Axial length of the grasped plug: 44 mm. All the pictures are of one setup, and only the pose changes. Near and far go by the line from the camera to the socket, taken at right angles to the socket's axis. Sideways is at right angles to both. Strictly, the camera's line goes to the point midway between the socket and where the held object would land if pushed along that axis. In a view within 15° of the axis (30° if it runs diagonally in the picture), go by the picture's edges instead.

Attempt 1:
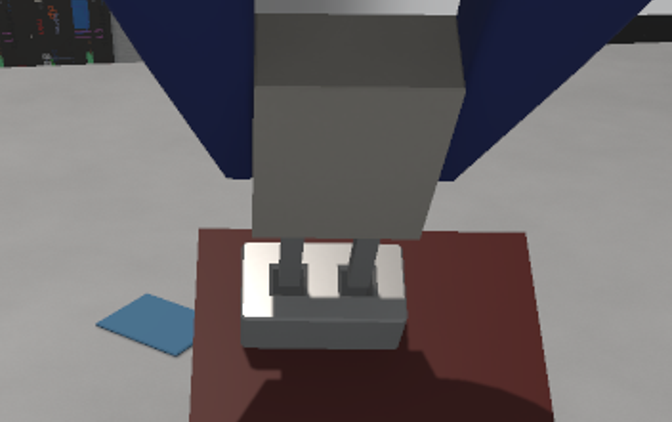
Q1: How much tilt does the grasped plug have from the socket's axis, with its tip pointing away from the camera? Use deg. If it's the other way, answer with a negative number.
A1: 0.0

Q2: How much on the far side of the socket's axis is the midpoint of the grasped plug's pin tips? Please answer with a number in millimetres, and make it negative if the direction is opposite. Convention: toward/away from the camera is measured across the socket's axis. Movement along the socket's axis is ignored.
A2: 0

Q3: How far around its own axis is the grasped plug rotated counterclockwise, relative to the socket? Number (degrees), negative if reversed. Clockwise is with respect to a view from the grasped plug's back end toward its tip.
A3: 0.0
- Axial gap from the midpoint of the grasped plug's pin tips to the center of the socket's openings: 0 mm

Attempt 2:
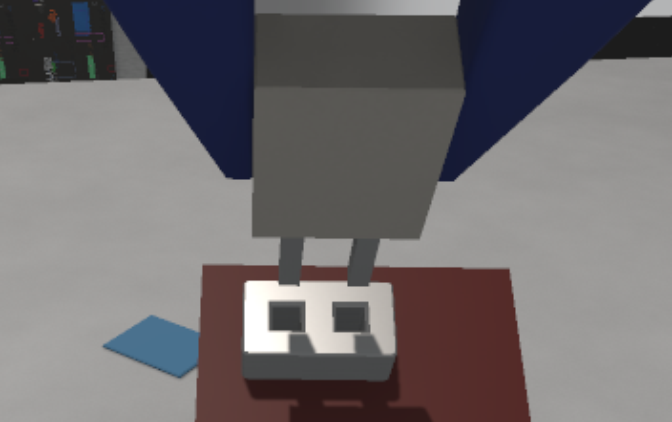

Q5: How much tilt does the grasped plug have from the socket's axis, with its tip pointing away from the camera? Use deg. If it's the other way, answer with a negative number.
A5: +0.4

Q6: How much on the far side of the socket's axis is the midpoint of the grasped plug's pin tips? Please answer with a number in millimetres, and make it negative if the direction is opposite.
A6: 0

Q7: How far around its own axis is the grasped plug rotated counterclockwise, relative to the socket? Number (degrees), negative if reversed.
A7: 0.0
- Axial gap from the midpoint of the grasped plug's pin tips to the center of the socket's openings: 11 mm

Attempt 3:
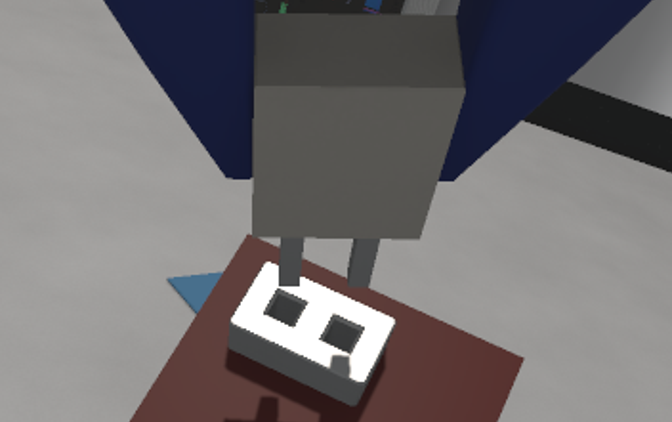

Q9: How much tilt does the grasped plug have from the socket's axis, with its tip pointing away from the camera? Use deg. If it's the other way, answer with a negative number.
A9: -0.8

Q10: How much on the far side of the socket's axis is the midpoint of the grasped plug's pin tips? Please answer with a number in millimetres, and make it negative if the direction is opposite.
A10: -1

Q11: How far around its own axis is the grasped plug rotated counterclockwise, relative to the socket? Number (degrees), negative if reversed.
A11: +25.8
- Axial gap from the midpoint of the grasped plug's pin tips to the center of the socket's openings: 14 mm

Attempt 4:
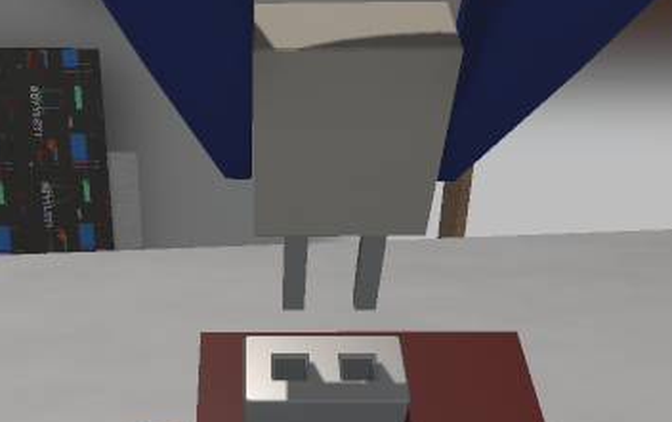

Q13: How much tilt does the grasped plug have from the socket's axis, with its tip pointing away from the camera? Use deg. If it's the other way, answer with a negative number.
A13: -0.3

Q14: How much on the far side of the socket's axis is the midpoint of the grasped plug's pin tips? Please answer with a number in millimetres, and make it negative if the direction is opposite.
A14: +5

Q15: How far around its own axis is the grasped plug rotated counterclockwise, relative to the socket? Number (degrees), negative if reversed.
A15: -1.0
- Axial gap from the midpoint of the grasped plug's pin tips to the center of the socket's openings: 10 mm

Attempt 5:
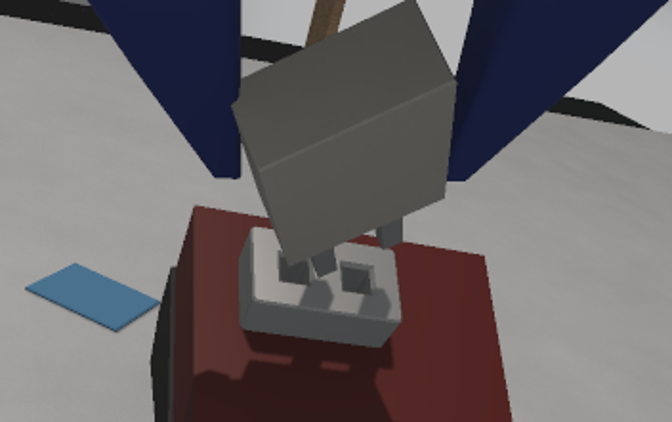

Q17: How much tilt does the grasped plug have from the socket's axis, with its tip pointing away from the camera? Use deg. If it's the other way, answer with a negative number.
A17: +24.2

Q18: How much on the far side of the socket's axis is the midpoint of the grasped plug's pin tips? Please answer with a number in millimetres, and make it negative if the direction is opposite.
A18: +2

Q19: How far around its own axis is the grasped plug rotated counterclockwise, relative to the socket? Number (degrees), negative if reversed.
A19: +19.3
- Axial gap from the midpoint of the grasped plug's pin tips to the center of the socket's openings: 6 mm

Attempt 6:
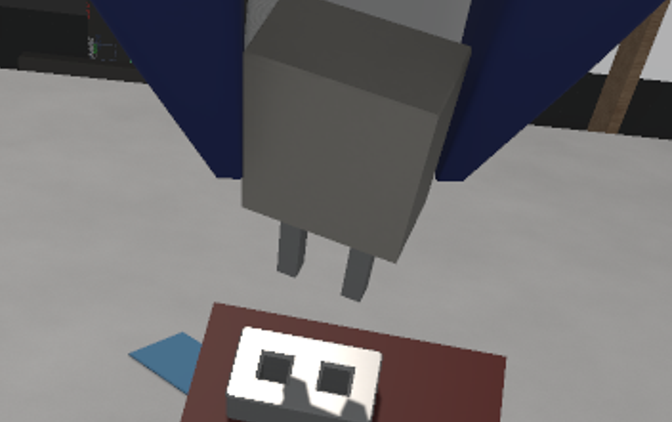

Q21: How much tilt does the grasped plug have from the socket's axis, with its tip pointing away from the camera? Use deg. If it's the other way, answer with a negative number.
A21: 0.0

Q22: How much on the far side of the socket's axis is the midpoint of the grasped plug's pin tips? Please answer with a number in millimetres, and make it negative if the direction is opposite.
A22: +7

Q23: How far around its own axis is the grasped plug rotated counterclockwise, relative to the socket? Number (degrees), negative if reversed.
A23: -12.7
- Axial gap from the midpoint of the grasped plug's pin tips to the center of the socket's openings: 20 mm

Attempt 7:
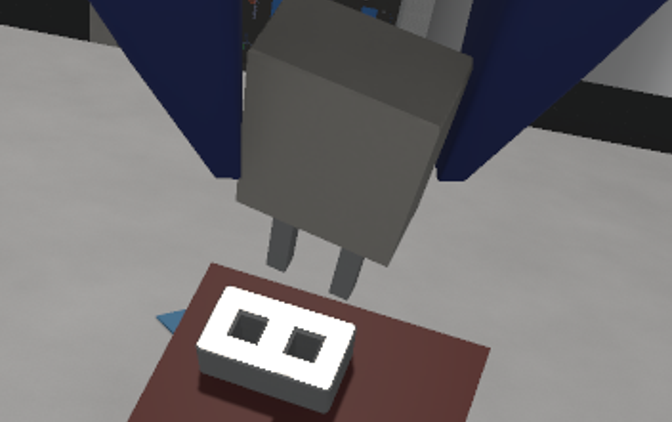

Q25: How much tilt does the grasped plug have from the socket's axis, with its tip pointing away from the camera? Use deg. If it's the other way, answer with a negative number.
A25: +2.2

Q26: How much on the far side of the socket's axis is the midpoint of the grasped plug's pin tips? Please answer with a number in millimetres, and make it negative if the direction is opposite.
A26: -1

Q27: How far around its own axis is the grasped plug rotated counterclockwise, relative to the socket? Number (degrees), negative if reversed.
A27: -3.3
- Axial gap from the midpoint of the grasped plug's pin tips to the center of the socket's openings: 19 mm

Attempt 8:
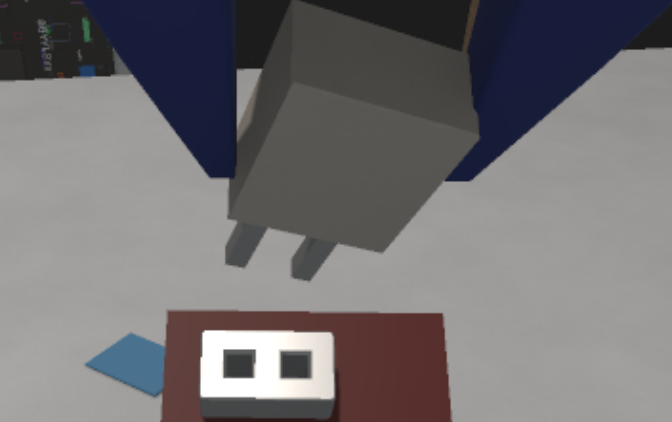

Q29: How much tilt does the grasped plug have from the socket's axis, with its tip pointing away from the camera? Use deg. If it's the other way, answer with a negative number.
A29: +1.9

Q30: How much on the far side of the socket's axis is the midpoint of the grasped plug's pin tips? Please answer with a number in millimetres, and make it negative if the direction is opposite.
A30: +2

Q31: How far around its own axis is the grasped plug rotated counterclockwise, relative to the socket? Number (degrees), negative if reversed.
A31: 0.0
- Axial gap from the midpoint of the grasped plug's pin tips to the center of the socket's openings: 31 mm
